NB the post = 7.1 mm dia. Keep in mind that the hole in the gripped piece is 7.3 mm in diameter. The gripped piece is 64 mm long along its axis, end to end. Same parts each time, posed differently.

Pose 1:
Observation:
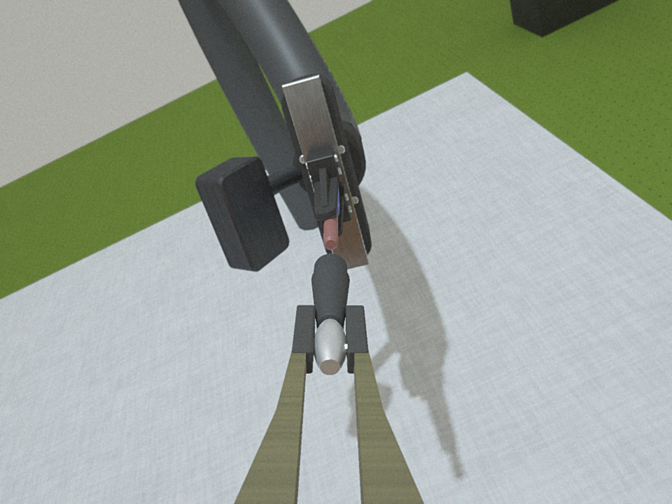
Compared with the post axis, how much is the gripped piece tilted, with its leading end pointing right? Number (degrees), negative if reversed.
0.0
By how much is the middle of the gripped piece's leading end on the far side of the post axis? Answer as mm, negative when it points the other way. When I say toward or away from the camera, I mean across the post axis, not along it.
0.0
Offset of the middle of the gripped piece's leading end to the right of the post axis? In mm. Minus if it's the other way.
0.0
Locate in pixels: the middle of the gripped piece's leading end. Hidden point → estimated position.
(330, 268)

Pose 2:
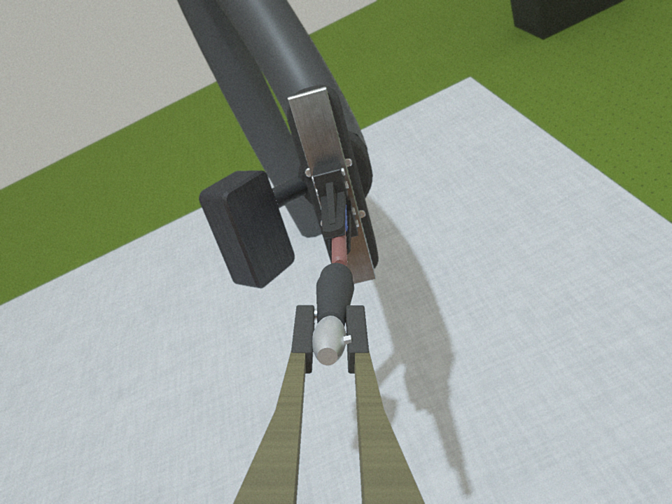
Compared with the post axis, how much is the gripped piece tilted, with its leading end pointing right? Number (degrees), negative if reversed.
2.7
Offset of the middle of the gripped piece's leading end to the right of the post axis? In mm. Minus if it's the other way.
-1.6
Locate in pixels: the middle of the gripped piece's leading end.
(336, 278)

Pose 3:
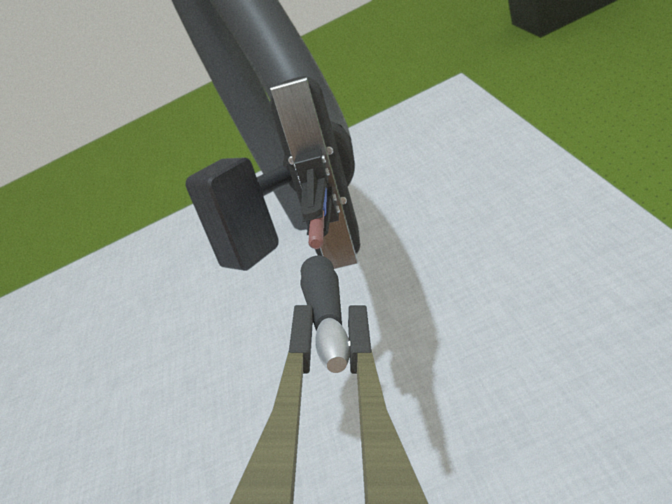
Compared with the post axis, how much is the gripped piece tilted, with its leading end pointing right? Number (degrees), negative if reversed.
-6.9
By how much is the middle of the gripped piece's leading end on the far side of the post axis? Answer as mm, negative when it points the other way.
-1.6
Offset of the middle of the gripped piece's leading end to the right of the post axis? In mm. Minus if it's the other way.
1.4
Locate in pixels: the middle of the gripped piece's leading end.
(317, 270)

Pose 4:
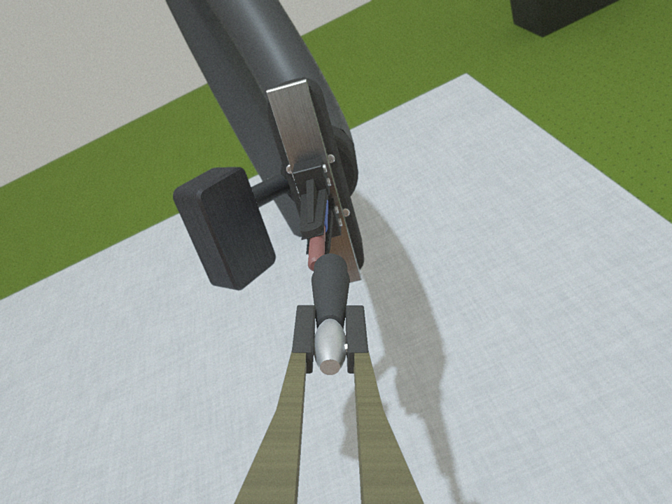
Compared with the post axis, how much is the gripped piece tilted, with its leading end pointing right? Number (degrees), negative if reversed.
0.0
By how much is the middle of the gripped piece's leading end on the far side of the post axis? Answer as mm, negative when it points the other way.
0.5
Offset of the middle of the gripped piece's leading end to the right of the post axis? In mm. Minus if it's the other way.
6.3
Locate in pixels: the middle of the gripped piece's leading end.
(330, 268)

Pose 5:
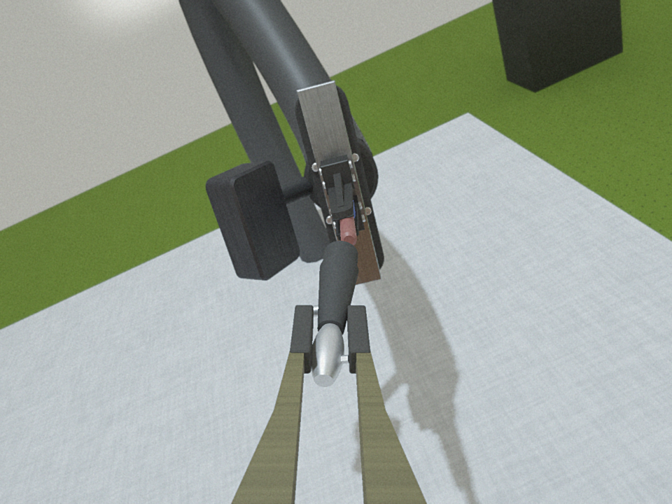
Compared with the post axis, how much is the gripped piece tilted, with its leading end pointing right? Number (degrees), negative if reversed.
7.1
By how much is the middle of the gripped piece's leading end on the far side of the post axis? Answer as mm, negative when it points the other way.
0.8
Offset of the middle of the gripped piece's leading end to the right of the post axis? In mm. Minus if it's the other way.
-3.7
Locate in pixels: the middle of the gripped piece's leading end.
(341, 253)

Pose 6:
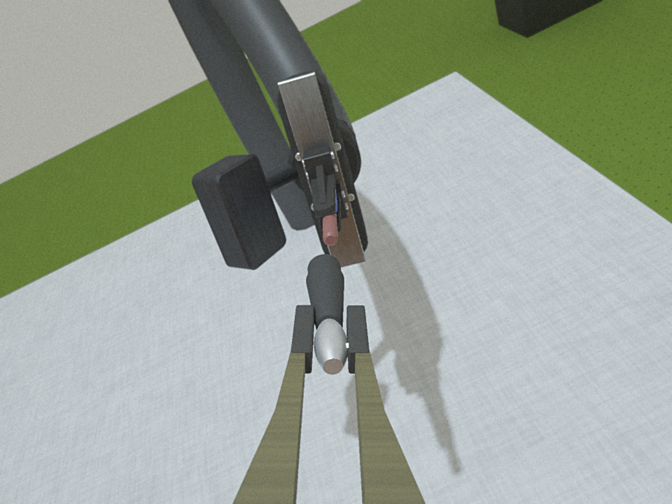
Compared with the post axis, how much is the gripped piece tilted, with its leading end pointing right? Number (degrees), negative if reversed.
-1.8
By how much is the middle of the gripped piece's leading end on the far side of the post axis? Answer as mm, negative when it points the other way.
1.9
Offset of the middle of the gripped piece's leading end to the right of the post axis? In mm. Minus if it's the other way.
-3.4
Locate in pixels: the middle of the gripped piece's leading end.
(324, 268)

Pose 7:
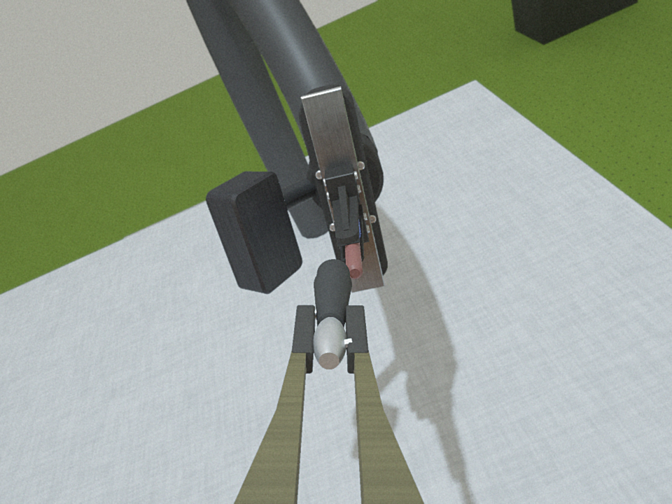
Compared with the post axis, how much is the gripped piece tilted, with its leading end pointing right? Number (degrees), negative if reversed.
1.1
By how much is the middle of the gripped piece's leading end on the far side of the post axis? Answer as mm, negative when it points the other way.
-0.9
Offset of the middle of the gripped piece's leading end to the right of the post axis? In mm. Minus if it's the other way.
-9.1
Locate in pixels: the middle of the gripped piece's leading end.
(333, 274)

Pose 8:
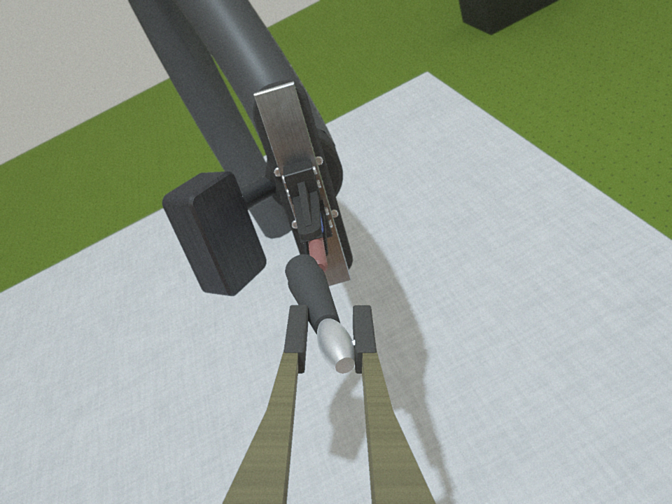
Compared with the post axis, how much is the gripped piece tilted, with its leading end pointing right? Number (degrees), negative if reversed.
-10.0
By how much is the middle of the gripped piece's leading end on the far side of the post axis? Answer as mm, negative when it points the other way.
-1.5
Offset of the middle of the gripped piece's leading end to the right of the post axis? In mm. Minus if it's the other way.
-7.6
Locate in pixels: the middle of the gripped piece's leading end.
(301, 269)
